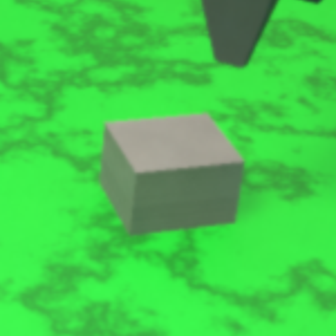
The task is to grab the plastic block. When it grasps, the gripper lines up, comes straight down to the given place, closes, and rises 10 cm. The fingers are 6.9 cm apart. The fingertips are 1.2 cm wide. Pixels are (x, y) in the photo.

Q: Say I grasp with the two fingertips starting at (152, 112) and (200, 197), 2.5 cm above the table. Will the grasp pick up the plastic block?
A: Yes.
